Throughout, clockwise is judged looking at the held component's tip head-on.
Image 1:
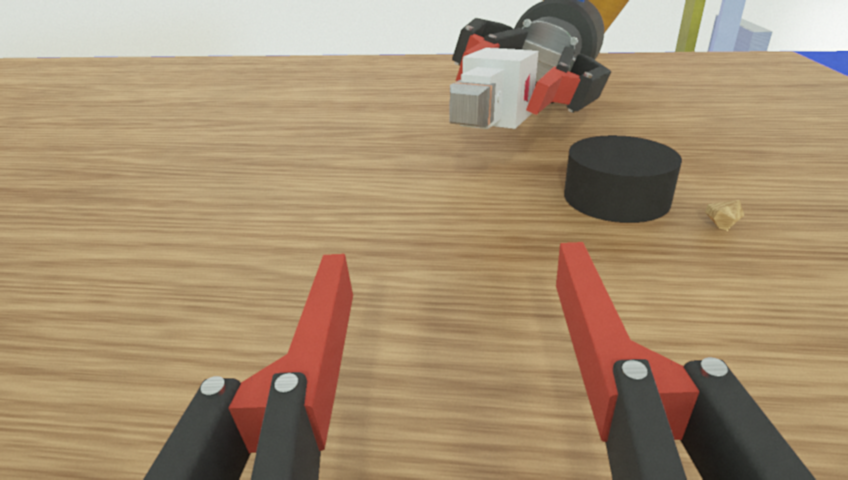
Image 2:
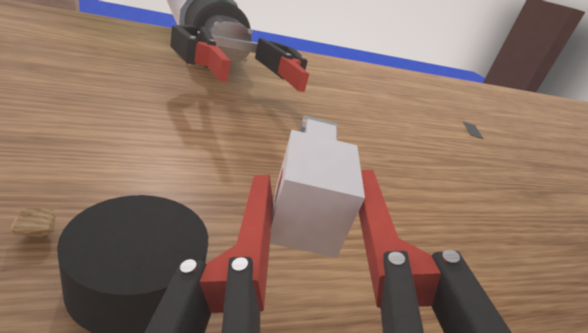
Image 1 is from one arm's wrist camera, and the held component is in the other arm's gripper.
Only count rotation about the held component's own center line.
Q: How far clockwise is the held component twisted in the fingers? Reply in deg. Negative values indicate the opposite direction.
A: -17
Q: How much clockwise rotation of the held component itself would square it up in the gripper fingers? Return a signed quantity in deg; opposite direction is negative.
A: +17
